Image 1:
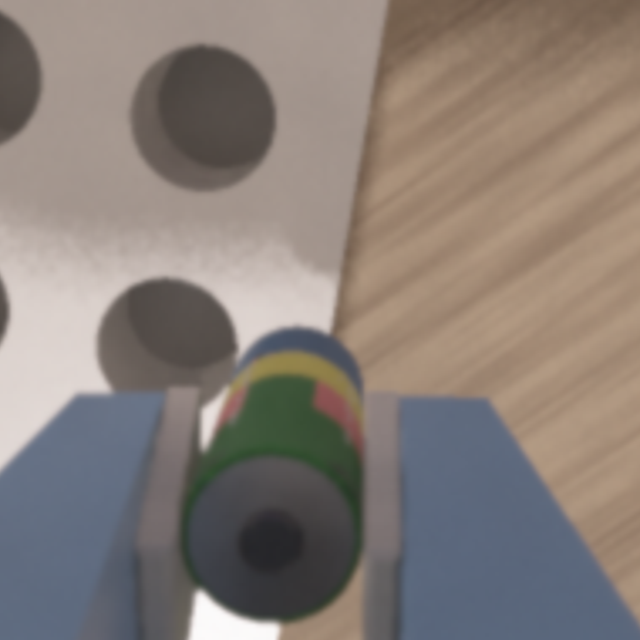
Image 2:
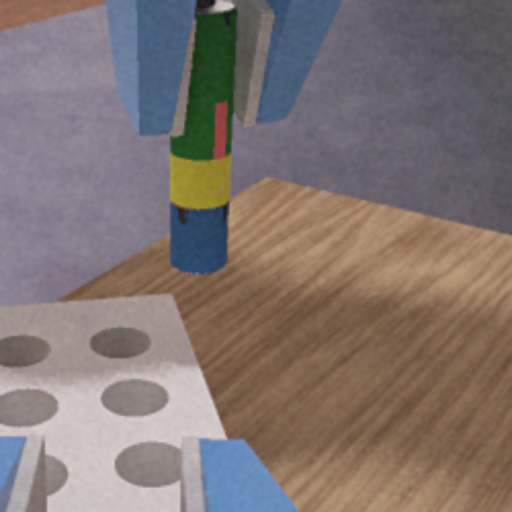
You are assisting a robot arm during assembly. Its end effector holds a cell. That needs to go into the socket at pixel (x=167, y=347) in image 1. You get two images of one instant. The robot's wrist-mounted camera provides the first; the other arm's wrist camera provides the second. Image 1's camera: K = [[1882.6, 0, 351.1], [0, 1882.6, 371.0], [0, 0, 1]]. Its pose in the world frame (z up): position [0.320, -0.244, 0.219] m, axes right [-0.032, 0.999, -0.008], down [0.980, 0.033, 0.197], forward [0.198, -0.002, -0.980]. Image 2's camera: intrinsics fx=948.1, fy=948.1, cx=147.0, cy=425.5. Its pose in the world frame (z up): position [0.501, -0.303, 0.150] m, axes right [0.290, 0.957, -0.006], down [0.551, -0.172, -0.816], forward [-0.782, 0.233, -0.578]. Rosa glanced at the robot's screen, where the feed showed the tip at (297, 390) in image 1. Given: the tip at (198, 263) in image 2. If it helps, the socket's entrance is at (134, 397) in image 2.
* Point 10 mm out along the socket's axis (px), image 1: (155, 368)
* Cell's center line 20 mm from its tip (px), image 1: (288, 445)
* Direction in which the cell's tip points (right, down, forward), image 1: [0.01, -0.18, 0.98]
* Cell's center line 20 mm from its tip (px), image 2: (200, 156)
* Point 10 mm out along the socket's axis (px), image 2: (134, 353)
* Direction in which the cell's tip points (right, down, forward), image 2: [0.01, 0.83, 0.56]
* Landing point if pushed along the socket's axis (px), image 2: (195, 381)
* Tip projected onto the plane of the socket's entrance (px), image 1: (308, 332)
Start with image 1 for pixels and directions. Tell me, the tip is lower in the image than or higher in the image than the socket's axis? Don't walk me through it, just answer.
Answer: Higher
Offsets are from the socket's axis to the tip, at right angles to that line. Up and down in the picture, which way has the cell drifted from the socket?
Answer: Up
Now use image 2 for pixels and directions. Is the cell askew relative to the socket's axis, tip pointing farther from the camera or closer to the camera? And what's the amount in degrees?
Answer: 1 deg closer
